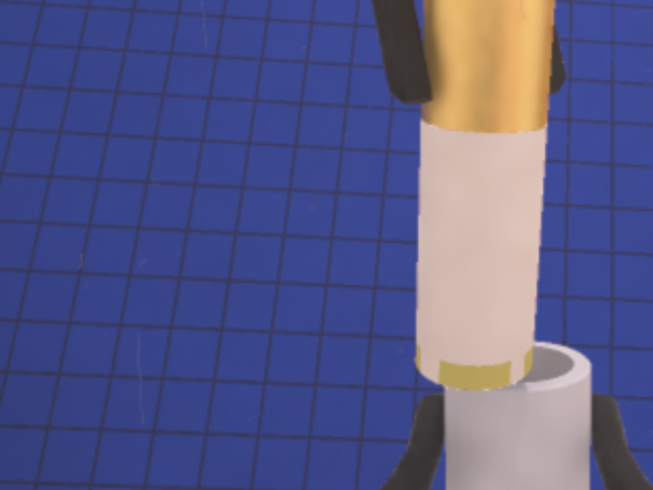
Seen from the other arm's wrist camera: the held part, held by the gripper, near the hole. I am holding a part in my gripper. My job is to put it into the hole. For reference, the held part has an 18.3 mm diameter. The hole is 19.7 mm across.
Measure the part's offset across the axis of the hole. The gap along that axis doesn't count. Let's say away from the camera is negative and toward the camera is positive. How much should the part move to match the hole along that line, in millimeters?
-12.9 mm

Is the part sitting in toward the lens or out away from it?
in

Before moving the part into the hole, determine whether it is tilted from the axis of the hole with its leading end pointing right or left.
Left

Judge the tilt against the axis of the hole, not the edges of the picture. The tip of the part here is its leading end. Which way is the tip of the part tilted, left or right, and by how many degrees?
Left, 3 degrees

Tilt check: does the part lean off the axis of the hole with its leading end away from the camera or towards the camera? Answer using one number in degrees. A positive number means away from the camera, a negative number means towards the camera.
9

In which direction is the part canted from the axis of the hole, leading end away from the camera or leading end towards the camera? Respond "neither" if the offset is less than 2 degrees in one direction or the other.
Away
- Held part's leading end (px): [474, 362]
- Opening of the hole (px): [517, 362]
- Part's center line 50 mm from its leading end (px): [487, 44]
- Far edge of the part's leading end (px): [475, 335]
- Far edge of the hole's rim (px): [516, 344]
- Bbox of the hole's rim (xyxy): [461, 345, 574, 382]
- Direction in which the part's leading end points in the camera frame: [-0.05, 0.97, 0.25]
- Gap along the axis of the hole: 4.5 mm
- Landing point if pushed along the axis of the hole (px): [474, 390]
